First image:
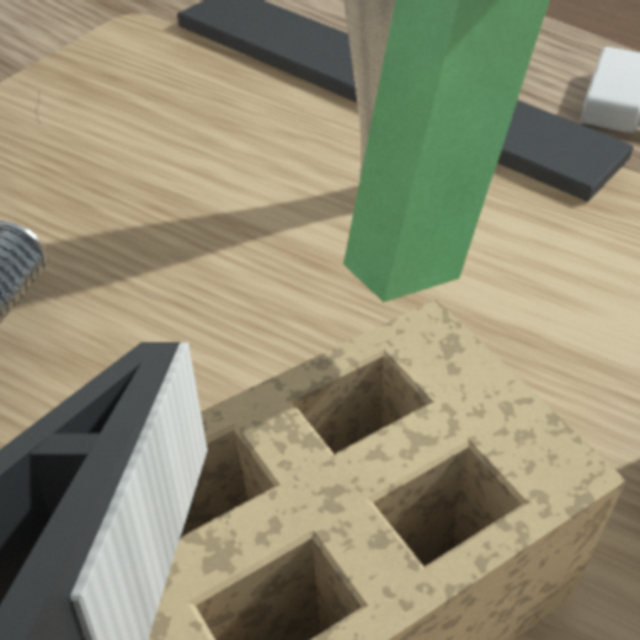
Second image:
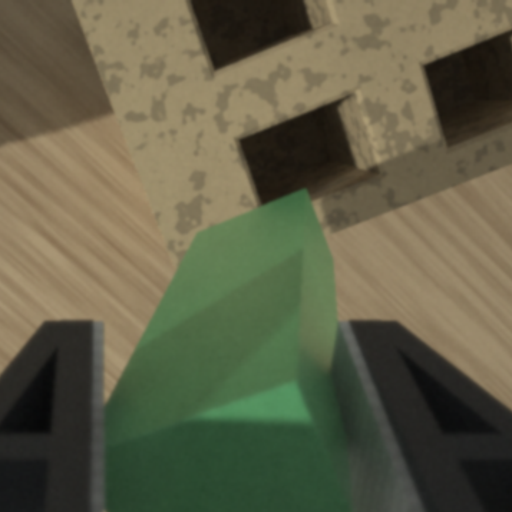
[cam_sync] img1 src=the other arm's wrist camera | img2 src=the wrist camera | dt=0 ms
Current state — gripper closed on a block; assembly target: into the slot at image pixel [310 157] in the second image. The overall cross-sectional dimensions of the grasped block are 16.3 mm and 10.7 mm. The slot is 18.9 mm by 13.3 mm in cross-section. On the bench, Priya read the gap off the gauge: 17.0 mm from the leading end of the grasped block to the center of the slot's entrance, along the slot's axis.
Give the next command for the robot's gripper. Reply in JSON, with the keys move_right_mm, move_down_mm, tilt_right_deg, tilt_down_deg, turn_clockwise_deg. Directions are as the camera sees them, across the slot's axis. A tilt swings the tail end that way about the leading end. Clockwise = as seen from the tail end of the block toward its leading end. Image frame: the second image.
{"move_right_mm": 9.3, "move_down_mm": -11.2, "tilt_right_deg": 11, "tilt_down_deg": -4, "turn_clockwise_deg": 2}
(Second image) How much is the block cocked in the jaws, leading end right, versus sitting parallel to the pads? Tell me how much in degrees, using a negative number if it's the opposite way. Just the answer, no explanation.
11
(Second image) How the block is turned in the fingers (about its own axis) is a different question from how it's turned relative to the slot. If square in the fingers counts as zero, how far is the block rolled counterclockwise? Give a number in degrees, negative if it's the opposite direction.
25
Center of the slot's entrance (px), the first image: (360, 400)
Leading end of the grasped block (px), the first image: (402, 272)
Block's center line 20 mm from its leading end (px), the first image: (431, 160)
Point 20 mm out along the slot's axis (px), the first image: (360, 314)
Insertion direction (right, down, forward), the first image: [-0.04, 0.64, 0.77]
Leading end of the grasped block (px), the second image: (264, 245)
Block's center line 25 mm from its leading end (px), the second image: (254, 291)
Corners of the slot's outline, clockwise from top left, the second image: (238, 139), (355, 92), (381, 174), (267, 219)
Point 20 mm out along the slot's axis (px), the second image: (340, 166)
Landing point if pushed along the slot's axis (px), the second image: (247, 229)
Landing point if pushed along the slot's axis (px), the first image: (398, 344)
